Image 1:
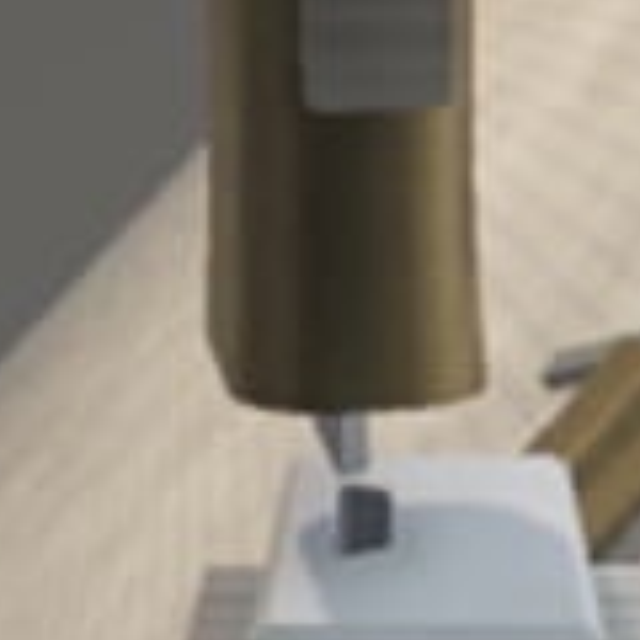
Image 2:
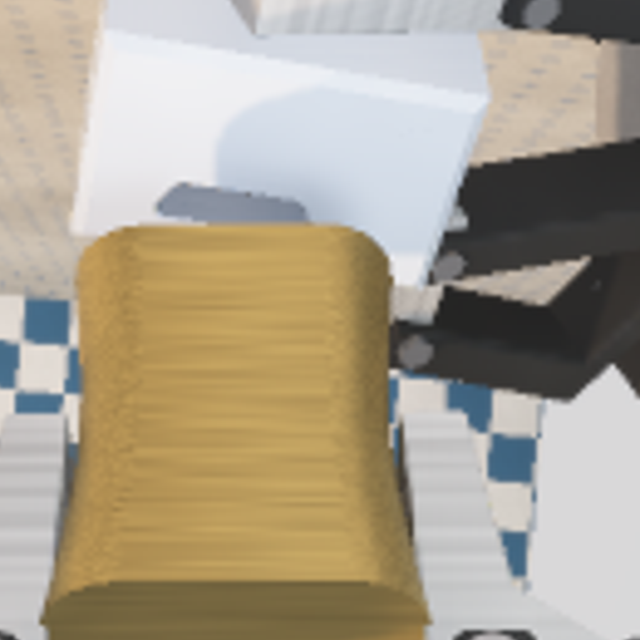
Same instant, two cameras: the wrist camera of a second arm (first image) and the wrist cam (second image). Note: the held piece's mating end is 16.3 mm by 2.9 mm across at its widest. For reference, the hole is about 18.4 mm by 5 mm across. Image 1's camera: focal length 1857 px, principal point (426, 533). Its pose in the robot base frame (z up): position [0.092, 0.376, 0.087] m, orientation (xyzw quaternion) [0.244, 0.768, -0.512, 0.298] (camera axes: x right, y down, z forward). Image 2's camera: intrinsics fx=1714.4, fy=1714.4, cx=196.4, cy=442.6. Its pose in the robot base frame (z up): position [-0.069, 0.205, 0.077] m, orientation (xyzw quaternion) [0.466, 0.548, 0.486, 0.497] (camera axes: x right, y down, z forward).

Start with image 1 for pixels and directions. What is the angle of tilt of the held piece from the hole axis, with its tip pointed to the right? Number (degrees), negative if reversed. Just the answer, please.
0
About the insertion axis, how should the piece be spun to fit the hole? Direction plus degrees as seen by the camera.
CW 12°
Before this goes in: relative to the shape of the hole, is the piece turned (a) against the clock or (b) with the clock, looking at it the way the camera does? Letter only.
a
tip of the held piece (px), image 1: (340, 448)
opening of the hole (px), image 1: (361, 516)
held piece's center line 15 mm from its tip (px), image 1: (337, 280)
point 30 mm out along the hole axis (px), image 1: (357, 179)
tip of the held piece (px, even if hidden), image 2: (233, 256)
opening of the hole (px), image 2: (236, 211)
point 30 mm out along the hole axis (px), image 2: (237, 379)
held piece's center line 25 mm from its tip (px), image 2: (234, 401)
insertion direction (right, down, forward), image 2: [0.01, -0.68, 0.73]
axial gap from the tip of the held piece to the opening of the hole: 6.4 mm
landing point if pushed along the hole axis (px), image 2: (233, 223)
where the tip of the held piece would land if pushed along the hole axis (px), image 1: (341, 517)
